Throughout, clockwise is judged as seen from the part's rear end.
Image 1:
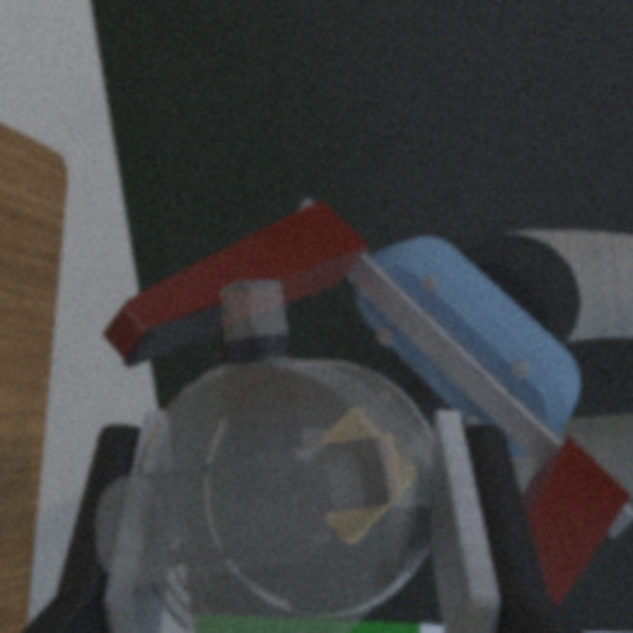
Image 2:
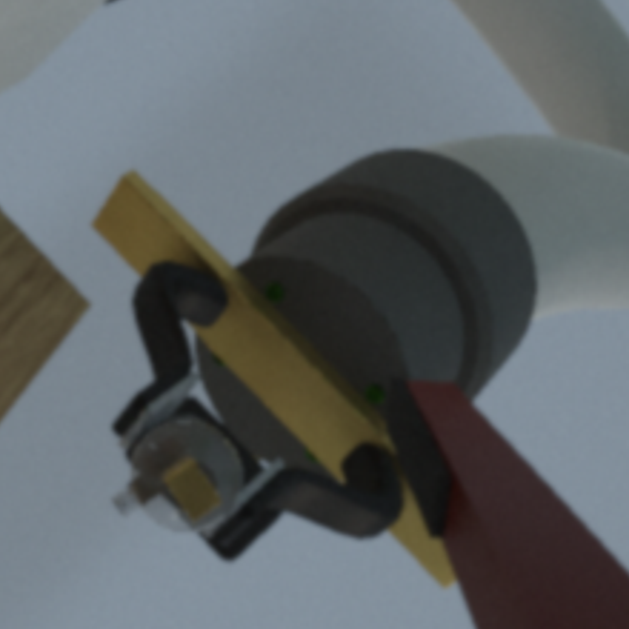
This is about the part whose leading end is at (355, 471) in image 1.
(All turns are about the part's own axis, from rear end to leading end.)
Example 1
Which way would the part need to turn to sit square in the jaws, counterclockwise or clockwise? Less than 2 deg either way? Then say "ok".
clockwise
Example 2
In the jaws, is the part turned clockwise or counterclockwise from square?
counterclockwise
